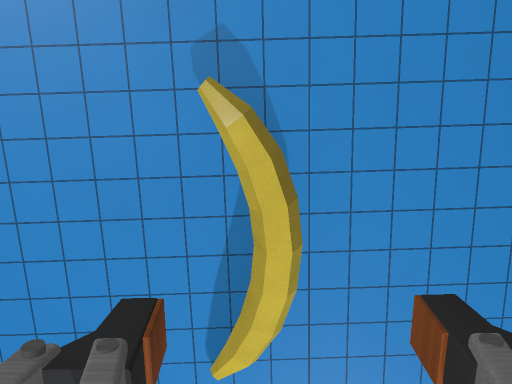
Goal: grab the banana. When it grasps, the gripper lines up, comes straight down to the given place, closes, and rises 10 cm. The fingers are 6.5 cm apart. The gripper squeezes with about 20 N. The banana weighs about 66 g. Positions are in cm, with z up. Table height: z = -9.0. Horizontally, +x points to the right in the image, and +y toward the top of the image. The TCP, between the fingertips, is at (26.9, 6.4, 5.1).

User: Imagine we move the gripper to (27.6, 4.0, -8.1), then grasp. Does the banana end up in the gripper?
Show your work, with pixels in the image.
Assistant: Open fingertips: (223, 233) and (339, 232)
Their height above the table: 0.9 cm
Way in: clear.
The fingers overlap it by 1.4 cm from their tips.
Width at the pads: 2.7 cm
Once gripped, the pads press on it head-on.
Weight: about 66 g
Center of mass: (261, 244), 1.0 cm horizontally from the middle of where it's gripped
The pads can hold that.
Answer: Yes.
